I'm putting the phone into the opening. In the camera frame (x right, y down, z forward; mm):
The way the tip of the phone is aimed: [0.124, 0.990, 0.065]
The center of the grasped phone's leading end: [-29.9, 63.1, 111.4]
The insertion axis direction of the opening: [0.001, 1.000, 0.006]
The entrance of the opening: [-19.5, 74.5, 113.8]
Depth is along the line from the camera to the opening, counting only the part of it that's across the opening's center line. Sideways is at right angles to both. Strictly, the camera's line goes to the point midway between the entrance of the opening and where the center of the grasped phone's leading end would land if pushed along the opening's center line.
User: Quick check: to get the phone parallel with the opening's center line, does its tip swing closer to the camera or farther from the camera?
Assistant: closer
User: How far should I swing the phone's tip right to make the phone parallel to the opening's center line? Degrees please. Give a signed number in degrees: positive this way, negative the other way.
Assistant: -7.6
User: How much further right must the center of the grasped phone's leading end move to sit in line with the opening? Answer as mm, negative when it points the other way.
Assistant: 11
